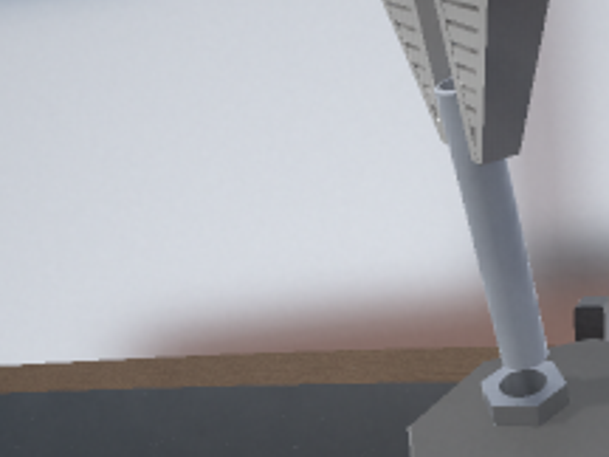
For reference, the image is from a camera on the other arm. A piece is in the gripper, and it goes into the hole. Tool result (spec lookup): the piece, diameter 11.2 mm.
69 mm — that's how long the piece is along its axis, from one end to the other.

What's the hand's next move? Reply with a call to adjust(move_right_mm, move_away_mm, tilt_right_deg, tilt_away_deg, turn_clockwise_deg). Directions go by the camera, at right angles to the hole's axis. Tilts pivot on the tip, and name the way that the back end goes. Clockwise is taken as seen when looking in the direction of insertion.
adjust(-1.6, -0.4, 2, 2, 0)
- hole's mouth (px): [523, 383]
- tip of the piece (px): [524, 356]
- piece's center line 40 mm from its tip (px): [490, 206]
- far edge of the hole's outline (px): [520, 369]
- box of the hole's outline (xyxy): [499, 369, 547, 397]
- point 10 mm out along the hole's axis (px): [516, 348]

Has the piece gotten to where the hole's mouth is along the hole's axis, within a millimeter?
no
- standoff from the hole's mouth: 7.2 mm
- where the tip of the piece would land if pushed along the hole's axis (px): [529, 380]
